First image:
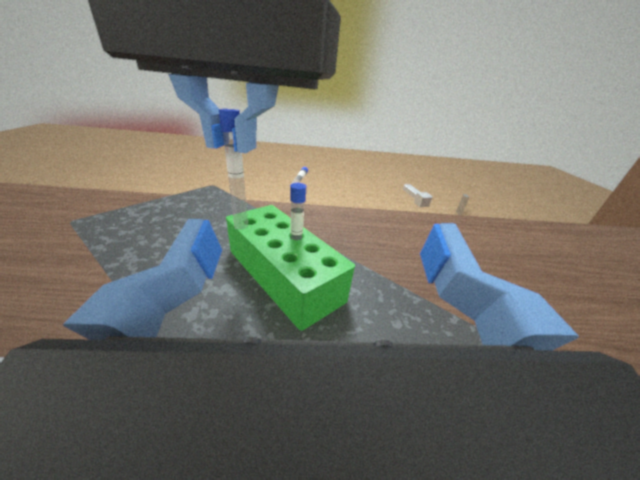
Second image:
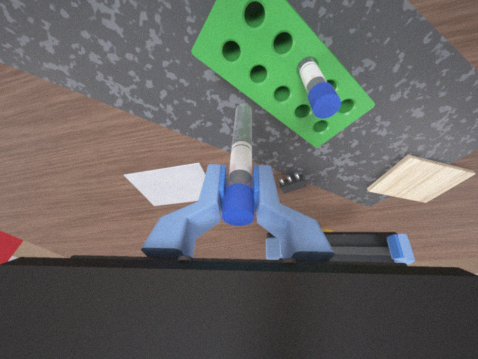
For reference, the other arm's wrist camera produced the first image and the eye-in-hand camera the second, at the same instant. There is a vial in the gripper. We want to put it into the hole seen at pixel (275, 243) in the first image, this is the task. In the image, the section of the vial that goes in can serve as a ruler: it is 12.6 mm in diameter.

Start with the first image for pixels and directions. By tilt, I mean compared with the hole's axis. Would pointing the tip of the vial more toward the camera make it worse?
Yes
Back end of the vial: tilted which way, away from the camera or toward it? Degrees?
Away from the camera, 2°
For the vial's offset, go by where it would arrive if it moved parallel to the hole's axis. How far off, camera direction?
9.1 mm too far from the camera.
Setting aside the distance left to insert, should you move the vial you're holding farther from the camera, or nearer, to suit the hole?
Nearer
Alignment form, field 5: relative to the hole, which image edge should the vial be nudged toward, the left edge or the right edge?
Right edge
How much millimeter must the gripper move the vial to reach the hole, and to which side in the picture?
30.5 mm to the right
